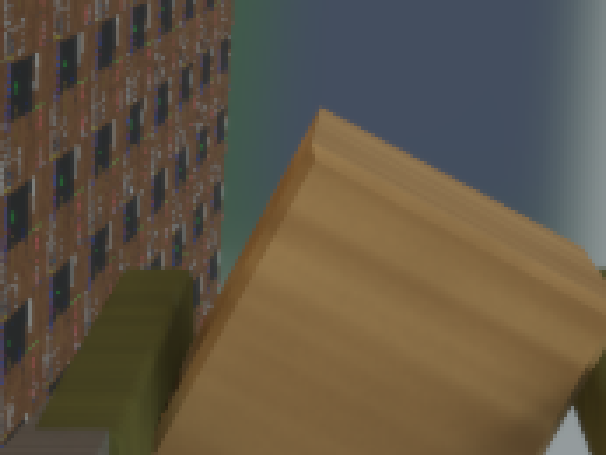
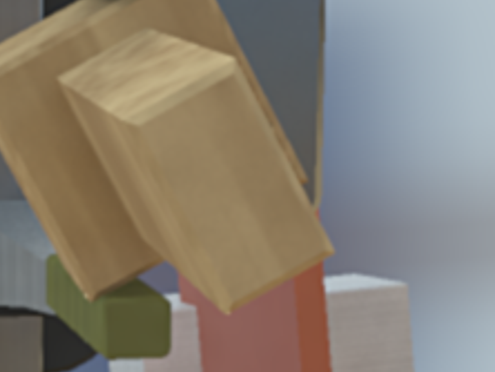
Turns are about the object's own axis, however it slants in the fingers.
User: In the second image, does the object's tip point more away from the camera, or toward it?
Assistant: Toward
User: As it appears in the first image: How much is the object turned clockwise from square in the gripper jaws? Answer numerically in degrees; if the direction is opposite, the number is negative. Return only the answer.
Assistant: 28.5
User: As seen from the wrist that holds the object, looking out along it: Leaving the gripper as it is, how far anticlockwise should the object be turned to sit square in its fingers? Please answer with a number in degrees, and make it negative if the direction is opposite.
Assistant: 28.5
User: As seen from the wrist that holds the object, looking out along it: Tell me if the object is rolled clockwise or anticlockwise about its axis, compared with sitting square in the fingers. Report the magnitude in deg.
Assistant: Clockwise, 28.5 degrees
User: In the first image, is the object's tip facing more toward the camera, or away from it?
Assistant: Away
